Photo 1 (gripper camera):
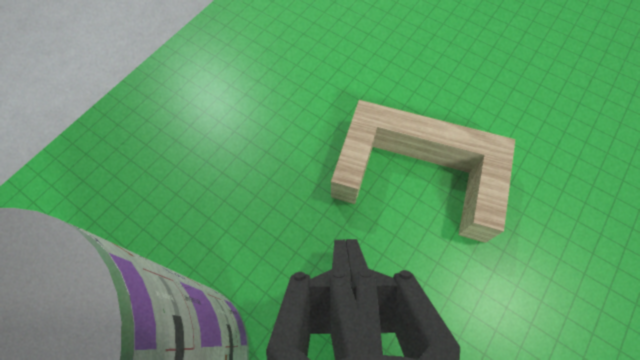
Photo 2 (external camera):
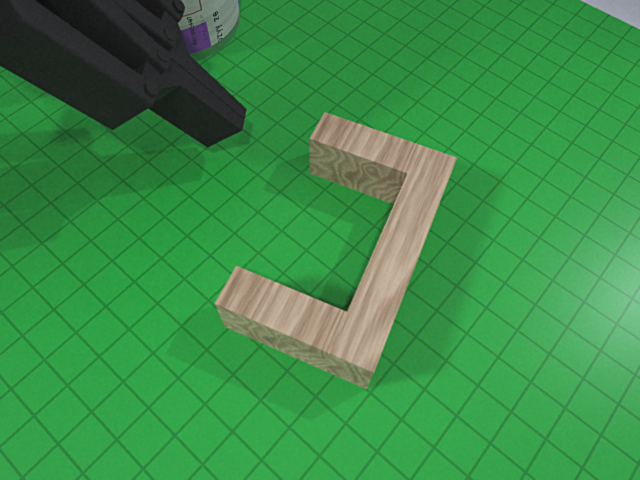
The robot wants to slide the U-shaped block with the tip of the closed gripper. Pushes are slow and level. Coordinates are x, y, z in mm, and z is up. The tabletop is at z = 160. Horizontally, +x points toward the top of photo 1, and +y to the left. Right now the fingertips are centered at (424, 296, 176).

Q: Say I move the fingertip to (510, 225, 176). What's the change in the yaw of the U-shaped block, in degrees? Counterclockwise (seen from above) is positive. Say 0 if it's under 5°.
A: 0
